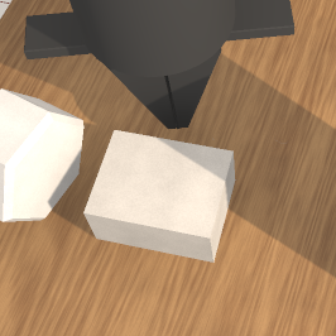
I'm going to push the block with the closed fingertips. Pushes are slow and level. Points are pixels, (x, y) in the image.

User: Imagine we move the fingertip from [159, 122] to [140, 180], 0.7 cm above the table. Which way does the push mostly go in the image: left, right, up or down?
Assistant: down

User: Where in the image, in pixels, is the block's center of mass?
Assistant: [163, 195]

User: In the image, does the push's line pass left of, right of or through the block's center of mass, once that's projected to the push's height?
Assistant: Left of it

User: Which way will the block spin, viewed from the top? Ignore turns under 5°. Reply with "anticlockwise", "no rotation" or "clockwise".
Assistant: anticlockwise
